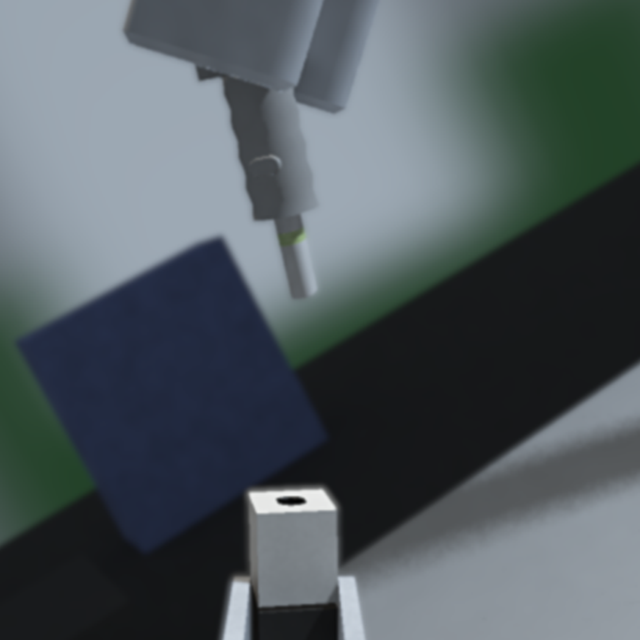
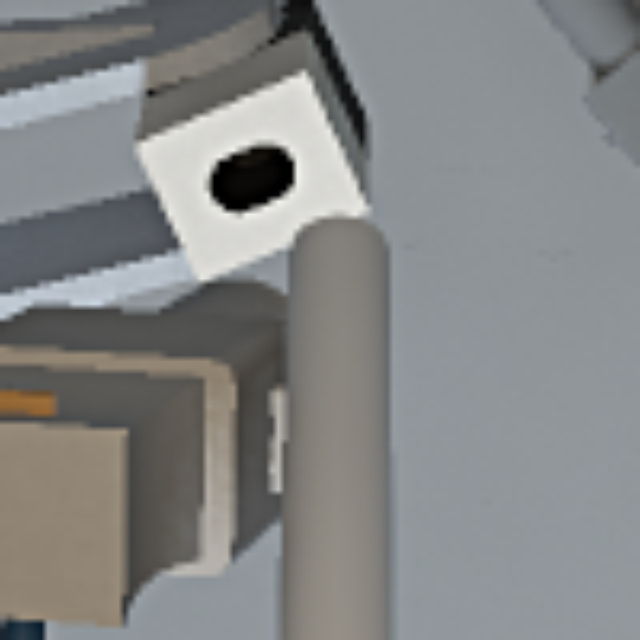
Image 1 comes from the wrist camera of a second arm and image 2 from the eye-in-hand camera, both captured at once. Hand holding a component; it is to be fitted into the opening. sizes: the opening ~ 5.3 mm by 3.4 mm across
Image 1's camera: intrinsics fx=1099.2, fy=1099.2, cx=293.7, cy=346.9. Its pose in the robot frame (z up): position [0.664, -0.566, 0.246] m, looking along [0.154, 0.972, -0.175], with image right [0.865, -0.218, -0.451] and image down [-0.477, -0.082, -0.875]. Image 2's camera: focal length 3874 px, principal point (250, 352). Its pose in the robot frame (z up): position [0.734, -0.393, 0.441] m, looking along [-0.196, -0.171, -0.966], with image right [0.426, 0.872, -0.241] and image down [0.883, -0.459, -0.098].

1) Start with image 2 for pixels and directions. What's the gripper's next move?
Tilt the component's rear end 12 deg to the right and 8 deg away from the viewer, pivoting on its tip. Roll it 24 deg anticlockwise, as seen from its rear end. Move the component 2.5 mm to the left and 1.4 mm toward the viewer. Then slide it straight in.
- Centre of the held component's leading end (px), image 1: (304, 294)
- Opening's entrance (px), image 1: (291, 500)
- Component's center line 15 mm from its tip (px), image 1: (279, 180)
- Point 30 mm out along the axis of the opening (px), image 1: (287, 268)
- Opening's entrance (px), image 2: (252, 178)
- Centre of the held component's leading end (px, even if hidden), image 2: (282, 327)
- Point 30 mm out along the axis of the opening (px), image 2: (238, 319)
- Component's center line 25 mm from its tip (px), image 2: (174, 399)
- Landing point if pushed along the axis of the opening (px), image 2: (289, 202)
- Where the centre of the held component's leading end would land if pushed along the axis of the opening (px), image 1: (308, 497)
